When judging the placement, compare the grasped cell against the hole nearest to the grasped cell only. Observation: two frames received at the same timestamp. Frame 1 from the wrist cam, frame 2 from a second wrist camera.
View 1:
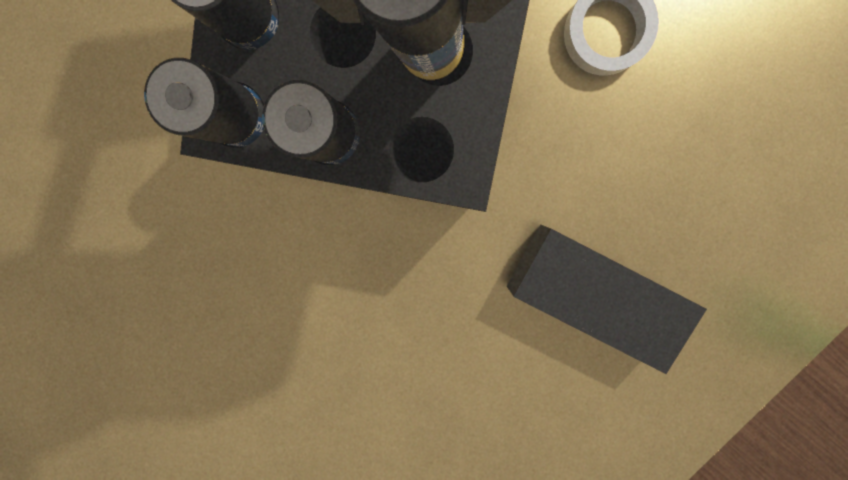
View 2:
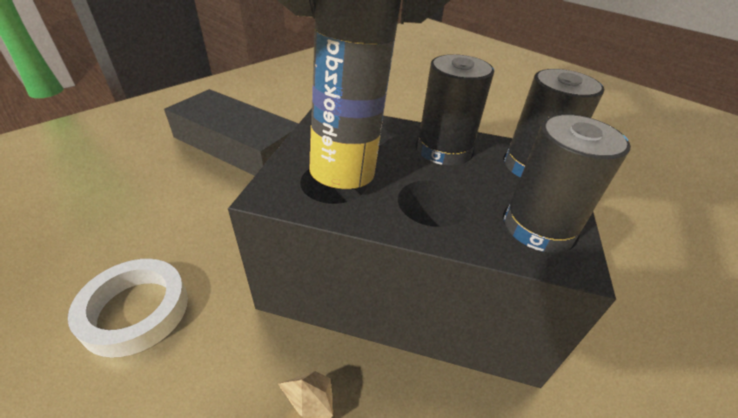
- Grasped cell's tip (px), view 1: (431, 45)
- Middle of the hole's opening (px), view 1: (439, 51)
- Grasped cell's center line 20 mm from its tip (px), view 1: (425, 31)
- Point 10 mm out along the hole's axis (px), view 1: (440, 41)
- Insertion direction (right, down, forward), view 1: [0.03, -0.13, 0.99]
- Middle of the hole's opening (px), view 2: (334, 181)
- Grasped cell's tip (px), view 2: (342, 171)
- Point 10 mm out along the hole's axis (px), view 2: (333, 156)
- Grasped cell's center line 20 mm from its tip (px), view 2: (347, 113)
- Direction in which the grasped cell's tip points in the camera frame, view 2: [-0.12, 0.79, 0.60]
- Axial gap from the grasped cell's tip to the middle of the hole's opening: 4.8 mm
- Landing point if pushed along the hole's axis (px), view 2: (342, 182)
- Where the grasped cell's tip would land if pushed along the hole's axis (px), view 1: (431, 50)
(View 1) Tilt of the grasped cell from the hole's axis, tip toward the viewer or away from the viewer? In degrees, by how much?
Away, 5 deg
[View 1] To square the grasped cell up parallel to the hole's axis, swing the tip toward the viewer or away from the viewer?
Toward
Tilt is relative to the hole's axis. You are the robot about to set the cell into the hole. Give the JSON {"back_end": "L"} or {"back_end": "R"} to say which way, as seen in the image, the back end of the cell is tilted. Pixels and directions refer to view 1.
{"back_end": "L"}
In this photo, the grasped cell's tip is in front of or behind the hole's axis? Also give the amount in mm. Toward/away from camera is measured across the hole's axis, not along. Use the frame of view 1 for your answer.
Behind, 0.3 mm
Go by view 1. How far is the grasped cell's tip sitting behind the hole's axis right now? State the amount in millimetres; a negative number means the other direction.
+0.3
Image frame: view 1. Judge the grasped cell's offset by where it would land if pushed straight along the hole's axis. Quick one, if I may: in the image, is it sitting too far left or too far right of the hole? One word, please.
left
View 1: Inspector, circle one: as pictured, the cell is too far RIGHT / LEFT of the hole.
Left
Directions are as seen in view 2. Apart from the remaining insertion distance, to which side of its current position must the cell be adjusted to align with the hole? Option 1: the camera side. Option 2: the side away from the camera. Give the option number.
2
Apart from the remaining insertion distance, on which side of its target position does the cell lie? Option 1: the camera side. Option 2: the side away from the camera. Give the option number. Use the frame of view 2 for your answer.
1
